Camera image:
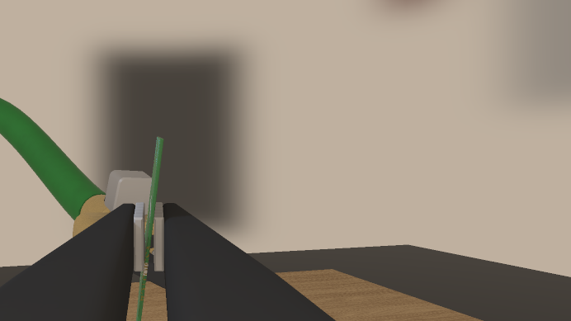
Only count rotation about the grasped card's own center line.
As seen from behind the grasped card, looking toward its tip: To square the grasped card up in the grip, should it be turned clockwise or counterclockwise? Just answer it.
Counterclockwise

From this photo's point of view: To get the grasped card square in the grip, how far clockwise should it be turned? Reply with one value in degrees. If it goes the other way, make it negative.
-7
